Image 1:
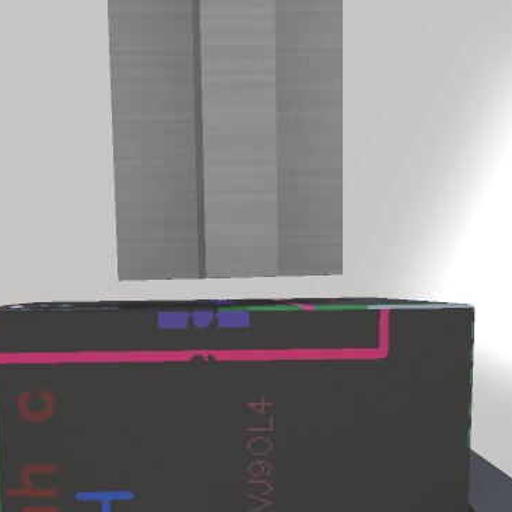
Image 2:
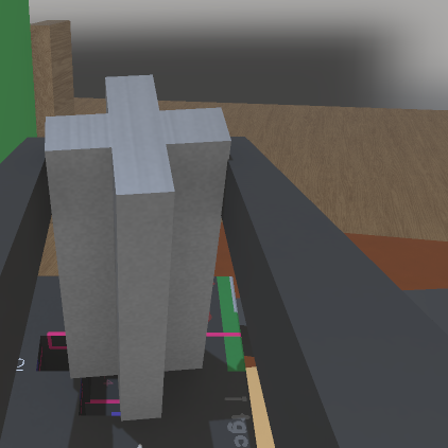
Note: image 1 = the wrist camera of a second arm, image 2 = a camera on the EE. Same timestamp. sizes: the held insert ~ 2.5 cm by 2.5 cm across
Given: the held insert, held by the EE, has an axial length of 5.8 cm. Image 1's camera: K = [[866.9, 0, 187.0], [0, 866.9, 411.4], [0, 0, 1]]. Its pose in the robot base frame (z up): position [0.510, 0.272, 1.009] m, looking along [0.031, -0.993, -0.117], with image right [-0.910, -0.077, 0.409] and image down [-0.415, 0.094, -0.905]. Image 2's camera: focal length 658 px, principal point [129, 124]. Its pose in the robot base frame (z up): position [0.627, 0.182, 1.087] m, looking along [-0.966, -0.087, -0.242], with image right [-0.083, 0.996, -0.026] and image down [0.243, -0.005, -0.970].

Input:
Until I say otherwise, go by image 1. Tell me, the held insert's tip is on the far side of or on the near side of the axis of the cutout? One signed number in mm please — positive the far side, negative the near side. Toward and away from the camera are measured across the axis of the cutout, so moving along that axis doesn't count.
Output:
-6.5
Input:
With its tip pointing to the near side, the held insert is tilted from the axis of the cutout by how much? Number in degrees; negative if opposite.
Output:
0
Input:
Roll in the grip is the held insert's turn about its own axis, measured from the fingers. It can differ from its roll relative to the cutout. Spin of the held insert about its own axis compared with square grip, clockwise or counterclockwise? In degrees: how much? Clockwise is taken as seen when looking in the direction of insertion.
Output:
5° counterclockwise
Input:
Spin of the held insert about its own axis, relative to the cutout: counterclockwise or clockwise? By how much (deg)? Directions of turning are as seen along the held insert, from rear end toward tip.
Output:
5° counterclockwise
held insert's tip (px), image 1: [227, 277]
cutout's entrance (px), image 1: [245, 301]
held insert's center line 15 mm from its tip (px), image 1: [225, 142]
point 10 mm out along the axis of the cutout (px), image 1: [245, 218]
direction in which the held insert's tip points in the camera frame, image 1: [0.03, 0.99, 0.15]
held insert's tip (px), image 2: [135, 356]
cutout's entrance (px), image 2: [102, 353]
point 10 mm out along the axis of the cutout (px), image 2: [101, 323]
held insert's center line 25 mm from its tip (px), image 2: [135, 275]
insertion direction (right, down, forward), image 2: [0.01, 0.78, 0.63]
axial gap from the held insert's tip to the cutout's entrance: 2.8 mm
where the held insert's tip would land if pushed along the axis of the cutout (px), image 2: [135, 364]
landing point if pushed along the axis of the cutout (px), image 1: [227, 302]
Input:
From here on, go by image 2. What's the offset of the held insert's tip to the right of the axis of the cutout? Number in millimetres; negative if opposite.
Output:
6.3
